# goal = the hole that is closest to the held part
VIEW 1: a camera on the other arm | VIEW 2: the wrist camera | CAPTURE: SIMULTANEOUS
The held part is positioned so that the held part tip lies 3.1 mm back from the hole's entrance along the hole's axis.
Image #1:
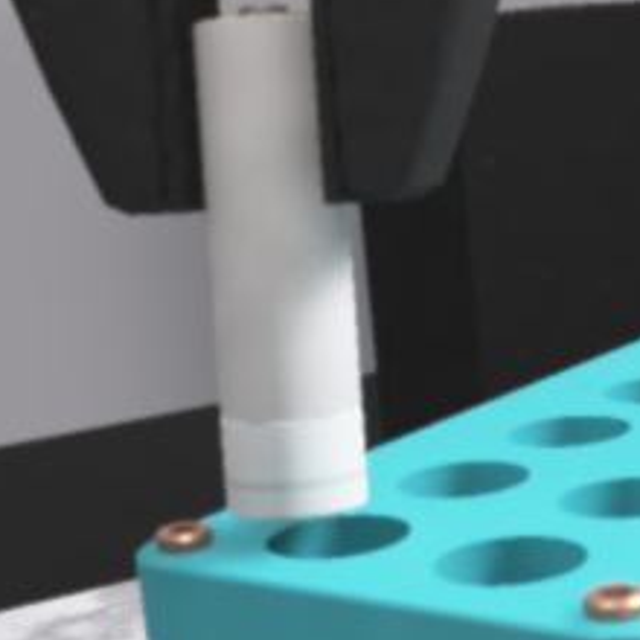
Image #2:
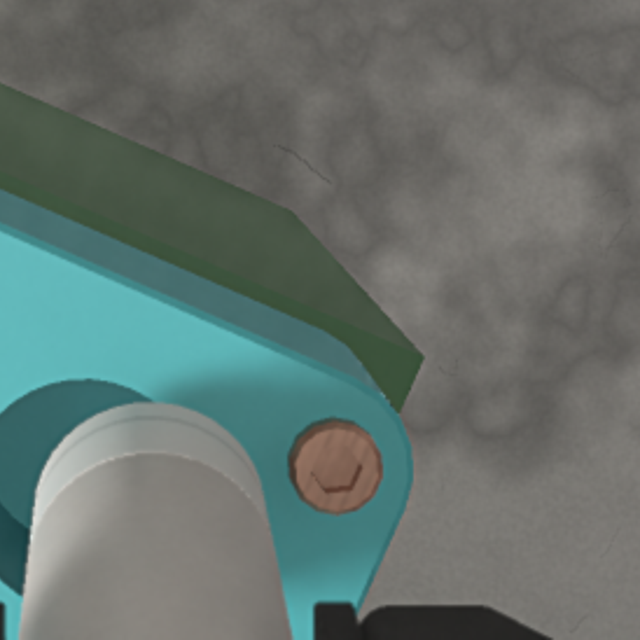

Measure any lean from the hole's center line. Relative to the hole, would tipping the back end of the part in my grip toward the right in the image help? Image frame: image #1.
No
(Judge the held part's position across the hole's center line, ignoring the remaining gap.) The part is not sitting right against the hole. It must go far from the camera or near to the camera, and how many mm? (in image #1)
Near to the camera, by 1.5 mm.
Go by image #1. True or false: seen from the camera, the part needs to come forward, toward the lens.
True
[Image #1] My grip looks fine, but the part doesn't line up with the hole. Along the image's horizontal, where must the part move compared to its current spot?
To the right of it.
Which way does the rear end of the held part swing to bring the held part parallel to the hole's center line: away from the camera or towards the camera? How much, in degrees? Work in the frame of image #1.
Towards, 5°
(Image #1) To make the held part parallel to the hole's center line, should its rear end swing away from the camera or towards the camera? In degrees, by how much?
Towards, 5°
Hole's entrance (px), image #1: (338, 536)
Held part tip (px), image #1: (297, 507)
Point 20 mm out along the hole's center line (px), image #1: (318, 345)
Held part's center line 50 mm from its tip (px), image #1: (264, 19)
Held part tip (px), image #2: (149, 511)
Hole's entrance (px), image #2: (83, 496)
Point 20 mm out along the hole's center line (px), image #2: (80, 588)
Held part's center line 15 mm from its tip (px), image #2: (153, 607)
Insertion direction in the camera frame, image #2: [-0.01, -0.04, 1.00]
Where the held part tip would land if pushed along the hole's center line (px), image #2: (148, 499)
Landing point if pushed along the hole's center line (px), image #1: (301, 536)
